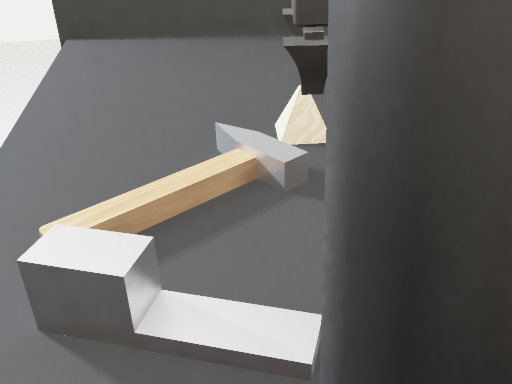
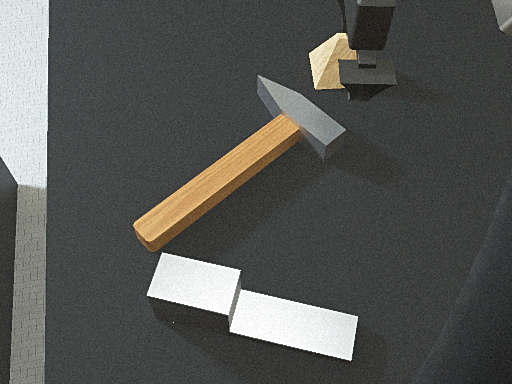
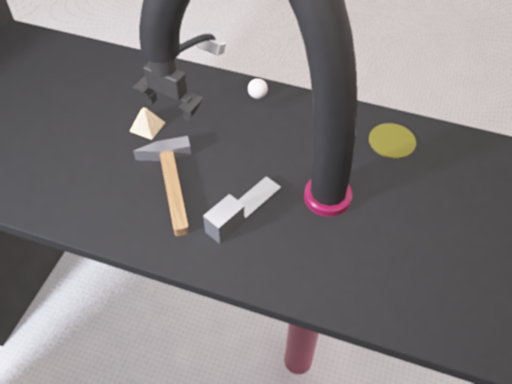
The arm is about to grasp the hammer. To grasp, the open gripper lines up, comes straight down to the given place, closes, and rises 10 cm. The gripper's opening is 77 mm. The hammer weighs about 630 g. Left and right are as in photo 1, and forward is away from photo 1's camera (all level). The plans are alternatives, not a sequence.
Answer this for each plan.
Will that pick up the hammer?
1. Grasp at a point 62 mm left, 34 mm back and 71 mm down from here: No
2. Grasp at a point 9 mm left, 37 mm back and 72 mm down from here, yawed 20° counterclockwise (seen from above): No
